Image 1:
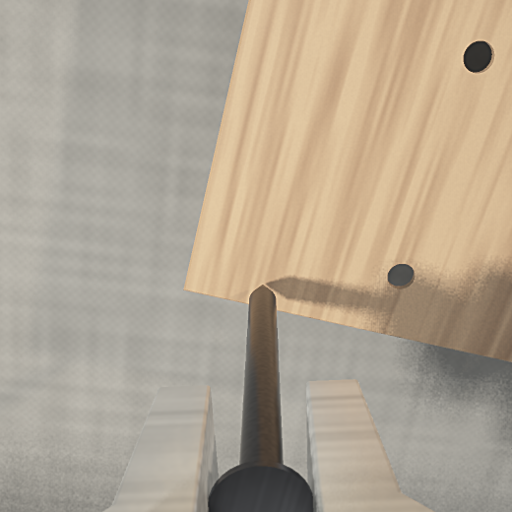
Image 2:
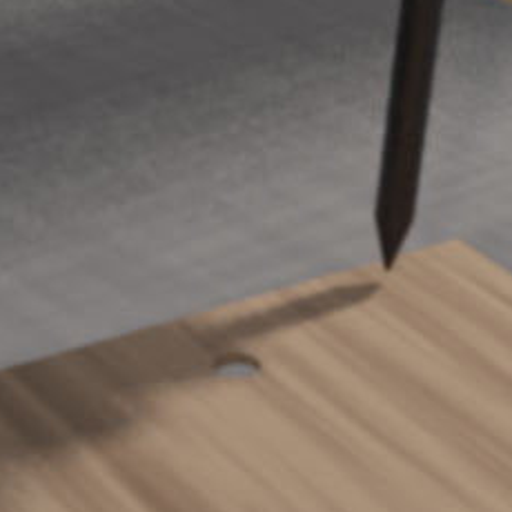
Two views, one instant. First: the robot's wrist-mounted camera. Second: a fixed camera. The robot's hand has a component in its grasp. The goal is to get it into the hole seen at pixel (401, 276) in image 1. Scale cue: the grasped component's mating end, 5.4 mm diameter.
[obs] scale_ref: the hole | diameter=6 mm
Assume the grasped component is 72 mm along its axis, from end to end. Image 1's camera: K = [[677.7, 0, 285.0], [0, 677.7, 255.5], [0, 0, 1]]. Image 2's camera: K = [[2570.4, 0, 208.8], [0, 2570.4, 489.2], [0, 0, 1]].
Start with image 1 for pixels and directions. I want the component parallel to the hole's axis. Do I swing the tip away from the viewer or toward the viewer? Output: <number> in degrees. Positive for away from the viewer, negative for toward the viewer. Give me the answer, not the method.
-5
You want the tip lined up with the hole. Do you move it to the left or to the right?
right
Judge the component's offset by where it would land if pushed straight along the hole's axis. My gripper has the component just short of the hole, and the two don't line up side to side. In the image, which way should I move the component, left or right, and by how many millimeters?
Right, 29.1 mm
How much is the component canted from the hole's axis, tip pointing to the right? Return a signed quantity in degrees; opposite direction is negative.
-1
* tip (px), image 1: (262, 286)
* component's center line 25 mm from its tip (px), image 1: (262, 335)
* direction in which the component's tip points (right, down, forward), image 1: [-0.03, -0.30, 0.95]
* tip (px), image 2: (387, 270)
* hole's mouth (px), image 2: (237, 365)
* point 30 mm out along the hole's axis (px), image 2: (242, 143)
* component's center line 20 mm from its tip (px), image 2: (404, 134)
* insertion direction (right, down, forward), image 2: [-0.01, 0.84, 0.54]
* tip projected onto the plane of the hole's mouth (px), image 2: (386, 282)
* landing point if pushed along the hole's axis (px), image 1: (262, 282)
